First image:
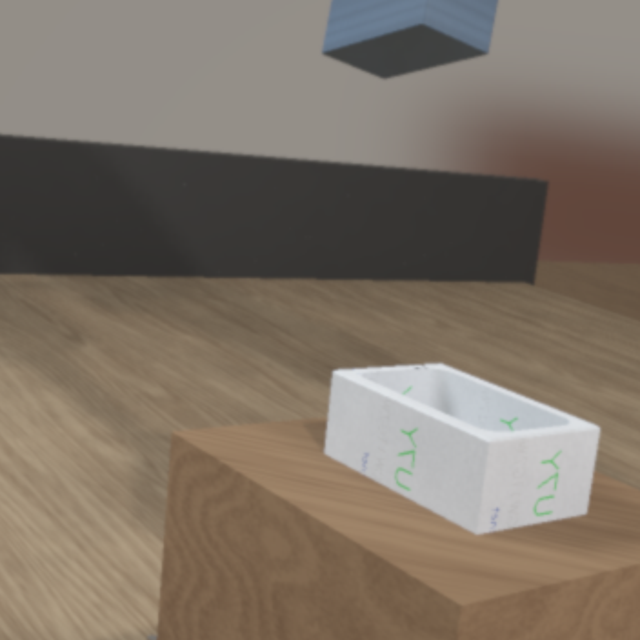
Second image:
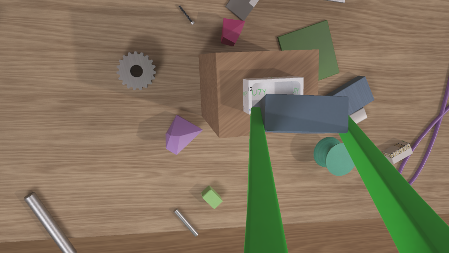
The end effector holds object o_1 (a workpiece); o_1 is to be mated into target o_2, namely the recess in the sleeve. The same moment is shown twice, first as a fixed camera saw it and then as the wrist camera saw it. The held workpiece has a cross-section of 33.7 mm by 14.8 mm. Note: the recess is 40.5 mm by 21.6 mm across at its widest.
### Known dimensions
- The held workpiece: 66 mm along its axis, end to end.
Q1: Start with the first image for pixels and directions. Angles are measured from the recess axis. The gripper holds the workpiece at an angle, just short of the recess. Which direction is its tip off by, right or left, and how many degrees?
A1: Left, 3 degrees

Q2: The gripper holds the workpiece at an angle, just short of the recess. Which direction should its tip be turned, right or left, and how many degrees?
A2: Right, 3 degrees

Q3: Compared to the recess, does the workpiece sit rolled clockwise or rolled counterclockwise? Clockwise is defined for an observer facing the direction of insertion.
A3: Clockwise

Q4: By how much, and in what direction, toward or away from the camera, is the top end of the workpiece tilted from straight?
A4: 17° away from the camera

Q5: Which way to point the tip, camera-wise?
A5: Away from the camera.

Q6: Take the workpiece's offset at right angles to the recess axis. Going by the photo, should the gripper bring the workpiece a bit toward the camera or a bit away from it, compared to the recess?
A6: A bit toward the camera, 11 mm.

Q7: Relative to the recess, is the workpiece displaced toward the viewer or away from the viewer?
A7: Away from the viewer

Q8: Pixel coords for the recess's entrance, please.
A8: [462, 397]

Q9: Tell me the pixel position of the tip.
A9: [401, 54]

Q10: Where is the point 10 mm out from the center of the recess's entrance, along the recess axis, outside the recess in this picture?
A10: [469, 345]

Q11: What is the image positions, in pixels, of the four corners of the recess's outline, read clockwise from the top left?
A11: [352, 372], [439, 367], [580, 423], [491, 434]

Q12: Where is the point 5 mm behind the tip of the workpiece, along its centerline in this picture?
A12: [406, 27]

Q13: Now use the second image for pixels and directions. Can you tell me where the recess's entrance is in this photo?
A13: [276, 95]

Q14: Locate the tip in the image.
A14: [279, 120]

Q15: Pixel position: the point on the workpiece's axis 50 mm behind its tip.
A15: [297, 115]

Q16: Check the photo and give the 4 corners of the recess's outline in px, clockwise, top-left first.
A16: [251, 83], [300, 80], [300, 107], [252, 111]

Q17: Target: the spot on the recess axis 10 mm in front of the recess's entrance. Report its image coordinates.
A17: [281, 97]

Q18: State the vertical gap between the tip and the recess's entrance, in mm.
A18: 60 mm

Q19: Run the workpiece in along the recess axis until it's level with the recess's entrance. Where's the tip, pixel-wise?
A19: [251, 106]

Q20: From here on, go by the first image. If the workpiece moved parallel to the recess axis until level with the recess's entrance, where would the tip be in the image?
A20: [366, 371]

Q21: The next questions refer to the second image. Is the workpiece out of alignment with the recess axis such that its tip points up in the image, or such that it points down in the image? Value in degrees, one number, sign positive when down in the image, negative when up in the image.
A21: 8

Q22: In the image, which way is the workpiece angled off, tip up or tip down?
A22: Tip down
